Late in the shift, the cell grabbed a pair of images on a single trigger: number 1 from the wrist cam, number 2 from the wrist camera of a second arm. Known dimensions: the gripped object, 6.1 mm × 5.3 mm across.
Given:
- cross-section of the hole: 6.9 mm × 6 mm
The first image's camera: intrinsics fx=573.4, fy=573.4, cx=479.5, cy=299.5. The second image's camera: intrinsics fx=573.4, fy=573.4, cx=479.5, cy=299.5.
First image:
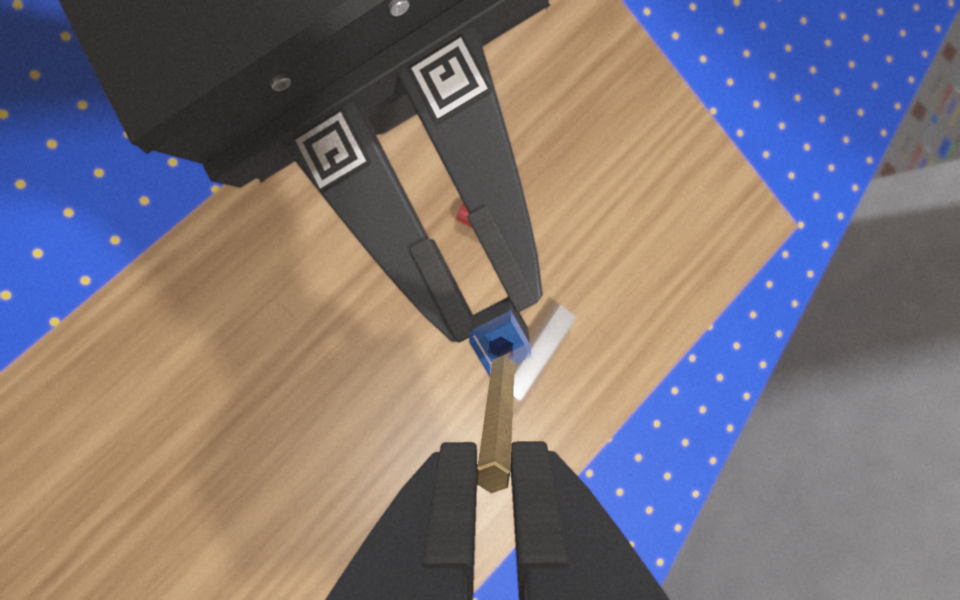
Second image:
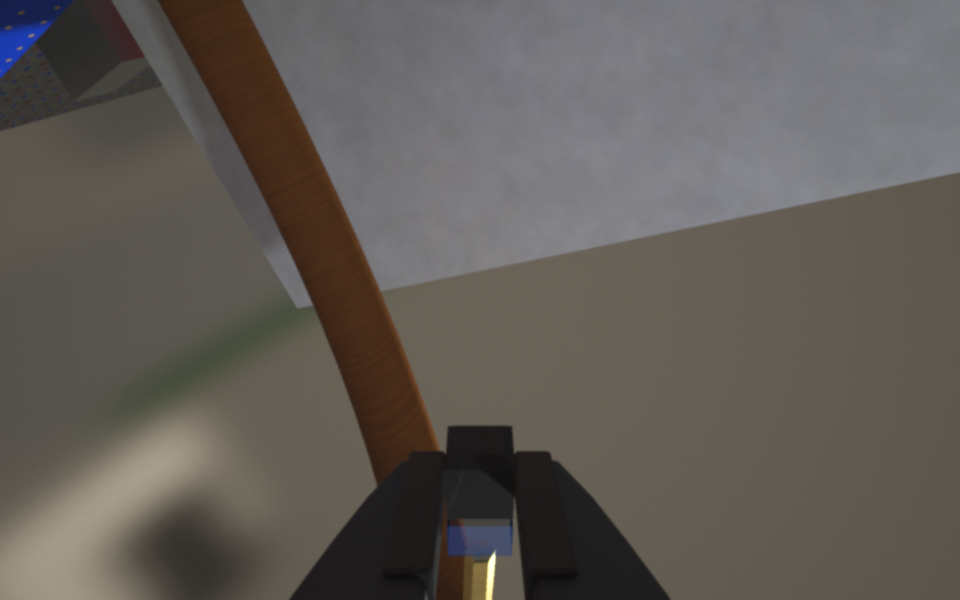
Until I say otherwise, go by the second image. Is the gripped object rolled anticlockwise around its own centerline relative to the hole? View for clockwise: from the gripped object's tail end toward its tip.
No

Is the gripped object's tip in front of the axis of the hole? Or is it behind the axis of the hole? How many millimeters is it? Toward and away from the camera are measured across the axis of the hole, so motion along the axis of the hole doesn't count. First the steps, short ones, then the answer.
The second image: tip at (480,549), hole at (480,532)
The first image: tip at (503,366), hole at (500,350)
Let g be the gap along the axis, d the offset away from the second image's camera, and s the offset to the right in the second image
s ≈ 0.0 mm
In the second image it looks 3.3 mm out along the axis: 0.62 g - 0.79 d = 3.3
In the first image it looks 3.8 mm out along the axis: 0.37 g + 0.81 d - 0.46 s = 3.8
Solving: g = 7.1 mm, d = 1.4 mm
Final answer: 1.4 mm behind

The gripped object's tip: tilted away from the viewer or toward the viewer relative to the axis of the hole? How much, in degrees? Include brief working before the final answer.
Tip at (480,549)
10 mm back along its center line: (478,580)
If it were straight, that would be at (480,580)
The difference has a component of 0.0 px toward the viewer
At about 4.41 px/mm, that's 0.0 / 4.41 = 0.0 mm
Its tail end leans asin(0.0 / 10) = 0° that way
Final answer: 0°

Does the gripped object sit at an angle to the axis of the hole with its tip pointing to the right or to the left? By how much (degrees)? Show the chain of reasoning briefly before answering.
Tip at (480,549)
10 mm back along its center line: (478,580)
If it were straight, that would be at (480,580)
The difference has a component of 1.9 px to the left
At about 4.78 px/mm, that's 1.9 / 4.78 = 0.4 mm
Its tail end leans asin(0.4 / 10) = 2° that way, so its tip points to the right
Final answer: 2° right
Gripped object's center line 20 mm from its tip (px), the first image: (499,408)
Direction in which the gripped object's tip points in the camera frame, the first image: [0.08, -0.30, 0.95]
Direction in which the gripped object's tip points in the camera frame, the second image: [0.04, -0.87, -0.50]
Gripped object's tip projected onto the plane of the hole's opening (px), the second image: (480,525)
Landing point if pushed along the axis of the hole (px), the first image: (503,354)

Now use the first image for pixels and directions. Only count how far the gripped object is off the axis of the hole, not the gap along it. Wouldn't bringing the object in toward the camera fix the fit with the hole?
Yes

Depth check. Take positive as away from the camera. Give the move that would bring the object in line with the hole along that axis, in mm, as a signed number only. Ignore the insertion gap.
-1.2
